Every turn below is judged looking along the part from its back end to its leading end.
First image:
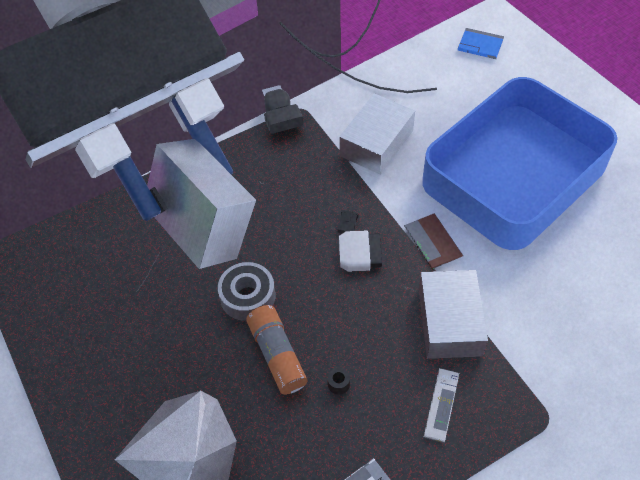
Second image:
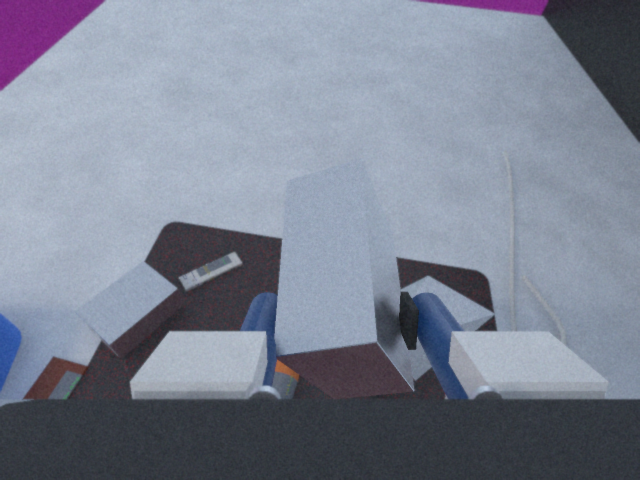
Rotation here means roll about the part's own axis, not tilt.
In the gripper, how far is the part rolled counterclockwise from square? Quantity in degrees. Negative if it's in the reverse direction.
22
